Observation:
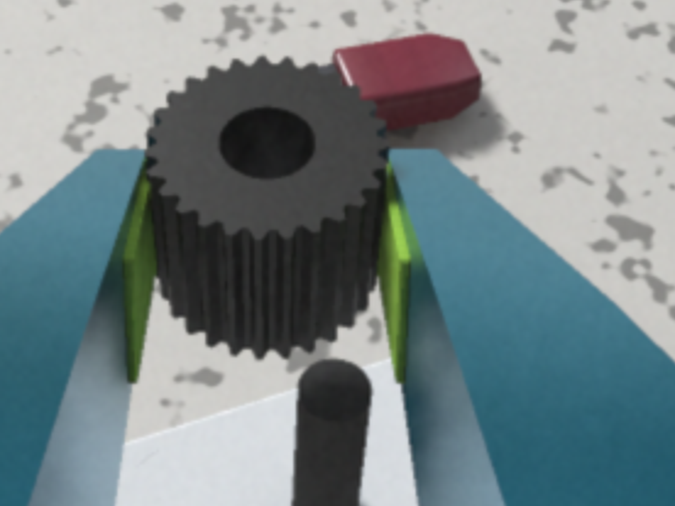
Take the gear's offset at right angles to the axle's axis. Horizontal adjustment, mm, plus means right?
9 mm
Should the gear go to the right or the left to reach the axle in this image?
The right
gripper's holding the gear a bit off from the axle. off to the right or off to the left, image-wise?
to the left
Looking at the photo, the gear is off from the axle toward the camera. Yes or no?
No
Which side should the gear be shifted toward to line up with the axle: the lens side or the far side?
the lens side
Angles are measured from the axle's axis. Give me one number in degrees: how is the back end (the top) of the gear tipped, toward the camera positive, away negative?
+2°
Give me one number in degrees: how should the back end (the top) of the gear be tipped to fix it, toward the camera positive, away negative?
-2°
